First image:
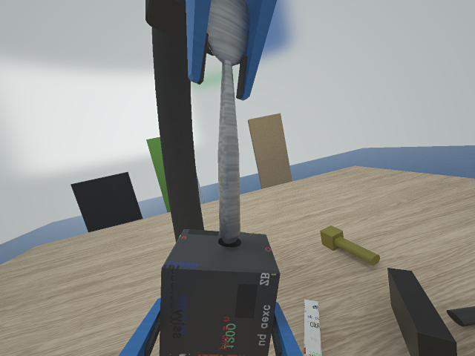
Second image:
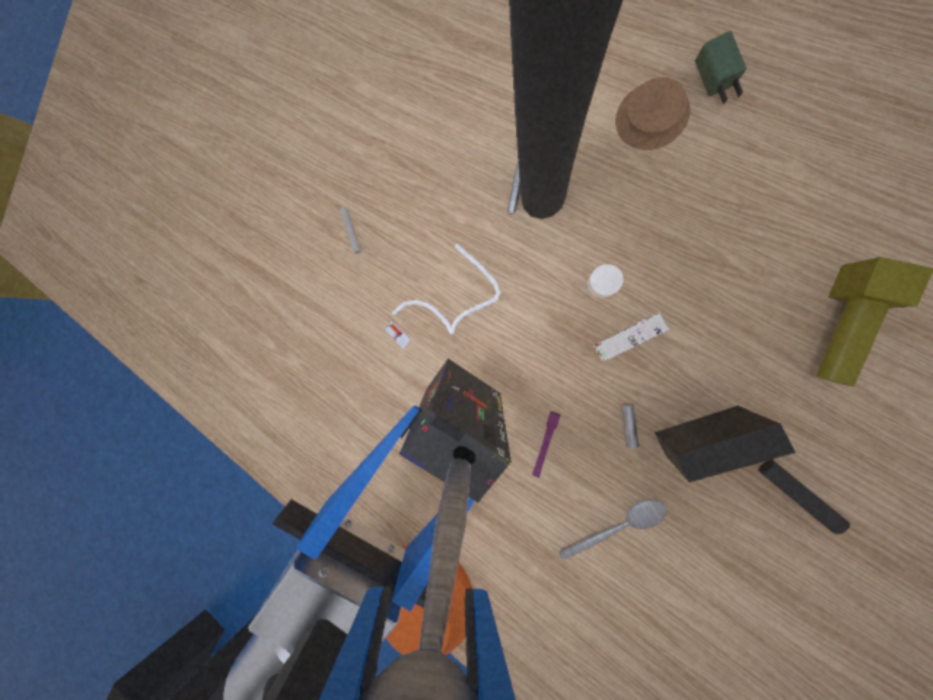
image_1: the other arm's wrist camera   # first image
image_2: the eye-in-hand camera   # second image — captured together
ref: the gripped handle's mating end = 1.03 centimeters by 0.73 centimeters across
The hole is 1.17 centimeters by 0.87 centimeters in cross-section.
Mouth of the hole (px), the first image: [229, 241]
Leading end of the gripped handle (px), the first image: [230, 240]
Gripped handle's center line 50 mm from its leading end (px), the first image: [228, 135]
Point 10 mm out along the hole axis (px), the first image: [231, 222]
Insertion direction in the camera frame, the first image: [-0.10, 0.98, 0.15]
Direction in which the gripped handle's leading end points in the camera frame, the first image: [0.01, 1.00, 0.04]
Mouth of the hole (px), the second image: [464, 455]
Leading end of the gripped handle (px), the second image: [460, 463]
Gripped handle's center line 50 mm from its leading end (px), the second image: [448, 540]
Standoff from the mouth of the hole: 2.3 mm
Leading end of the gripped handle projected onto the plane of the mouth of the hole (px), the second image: [460, 460]
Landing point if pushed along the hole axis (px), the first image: [229, 245]
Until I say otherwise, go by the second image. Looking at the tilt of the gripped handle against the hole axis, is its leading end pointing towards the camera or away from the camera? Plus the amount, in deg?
Away, 9 degrees
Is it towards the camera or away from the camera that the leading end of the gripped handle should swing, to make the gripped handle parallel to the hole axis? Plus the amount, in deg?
Towards, 9 degrees
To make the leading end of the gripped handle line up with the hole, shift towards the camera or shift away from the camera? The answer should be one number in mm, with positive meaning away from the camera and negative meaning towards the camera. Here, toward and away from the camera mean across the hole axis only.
-2.7
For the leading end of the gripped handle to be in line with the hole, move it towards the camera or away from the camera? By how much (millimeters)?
Towards, 2.7 mm
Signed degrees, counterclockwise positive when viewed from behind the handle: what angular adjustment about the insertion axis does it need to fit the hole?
-30
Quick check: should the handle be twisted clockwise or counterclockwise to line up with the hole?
clockwise
